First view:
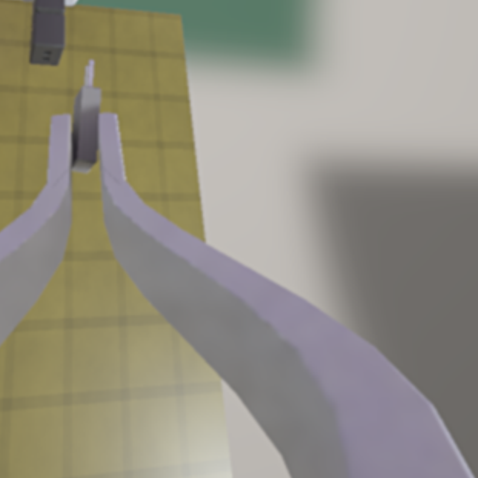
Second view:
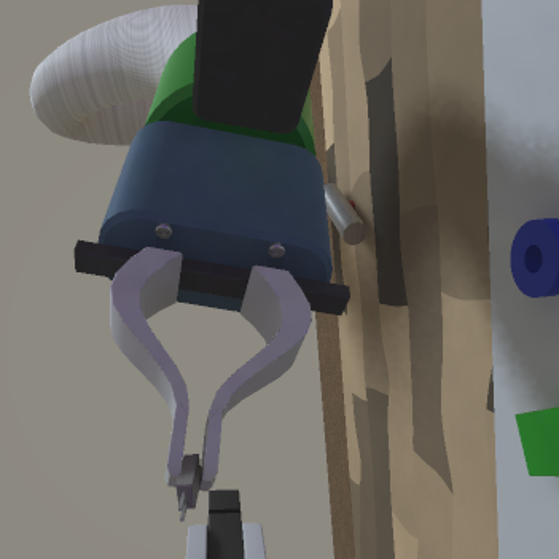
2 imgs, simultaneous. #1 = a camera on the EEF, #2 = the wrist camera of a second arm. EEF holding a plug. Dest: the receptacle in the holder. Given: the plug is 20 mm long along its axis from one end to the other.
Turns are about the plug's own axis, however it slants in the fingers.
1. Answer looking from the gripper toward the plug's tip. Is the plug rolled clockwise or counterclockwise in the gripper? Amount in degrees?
16° clockwise
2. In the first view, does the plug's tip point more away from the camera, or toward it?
away
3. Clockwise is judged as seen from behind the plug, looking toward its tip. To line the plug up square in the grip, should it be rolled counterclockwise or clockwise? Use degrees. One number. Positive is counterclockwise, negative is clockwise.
16
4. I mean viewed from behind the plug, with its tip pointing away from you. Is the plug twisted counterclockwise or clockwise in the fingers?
clockwise
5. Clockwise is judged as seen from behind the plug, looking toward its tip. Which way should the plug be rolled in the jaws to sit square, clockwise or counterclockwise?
counterclockwise
